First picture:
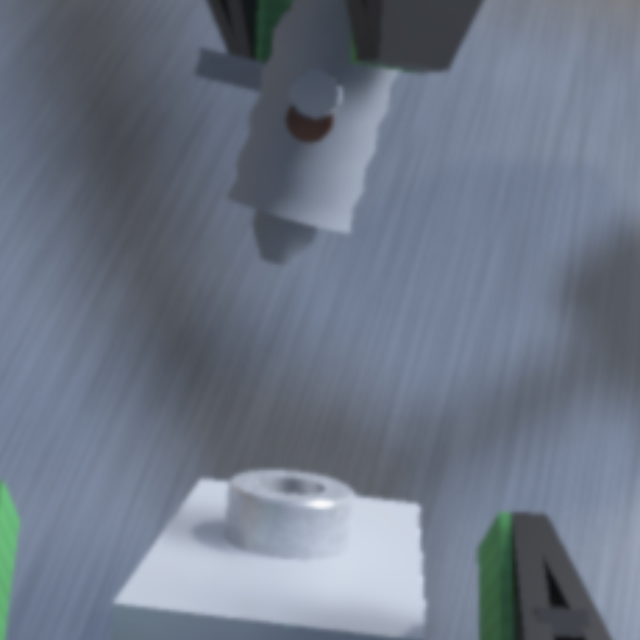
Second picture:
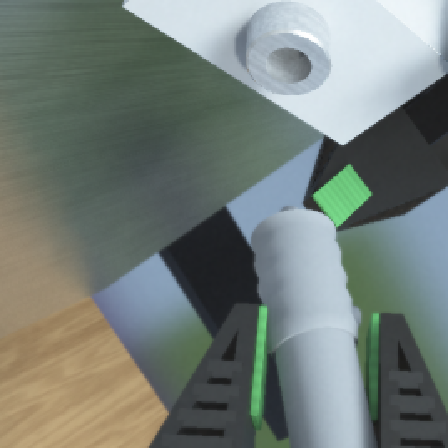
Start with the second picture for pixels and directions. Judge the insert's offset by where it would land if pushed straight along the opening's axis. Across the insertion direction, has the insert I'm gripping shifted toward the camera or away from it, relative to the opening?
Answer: It has shifted away from the camera.

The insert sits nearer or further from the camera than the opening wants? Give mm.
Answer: Further, 5.0 mm.

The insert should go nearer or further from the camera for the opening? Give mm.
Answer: Nearer, 5.0 mm.

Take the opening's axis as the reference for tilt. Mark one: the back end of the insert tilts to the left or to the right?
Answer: right

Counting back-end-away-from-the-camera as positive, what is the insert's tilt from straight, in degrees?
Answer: -6 degrees
